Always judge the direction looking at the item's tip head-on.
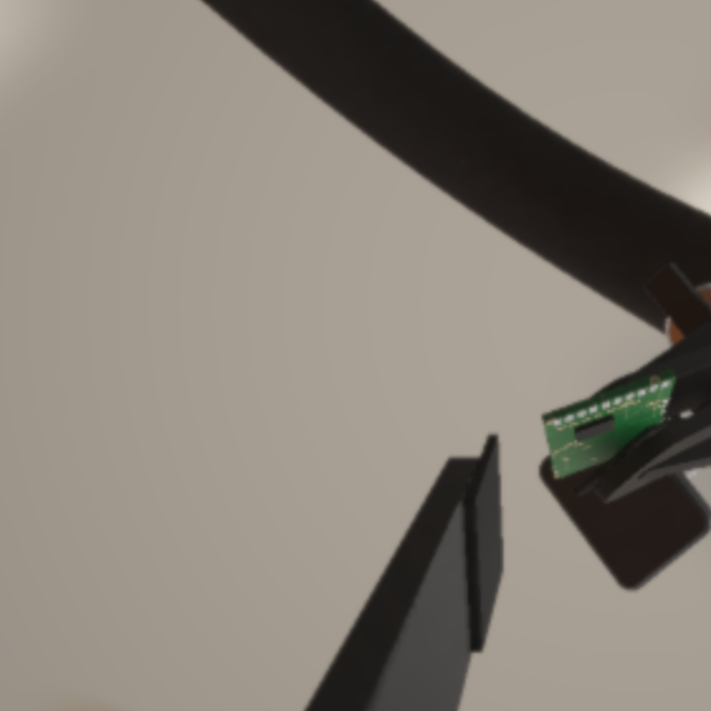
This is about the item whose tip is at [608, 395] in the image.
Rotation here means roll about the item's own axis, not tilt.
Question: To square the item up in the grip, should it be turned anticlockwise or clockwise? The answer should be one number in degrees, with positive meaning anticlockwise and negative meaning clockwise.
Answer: 17

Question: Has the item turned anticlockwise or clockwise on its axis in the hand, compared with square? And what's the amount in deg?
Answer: 17° clockwise

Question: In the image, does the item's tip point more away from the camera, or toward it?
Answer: Toward
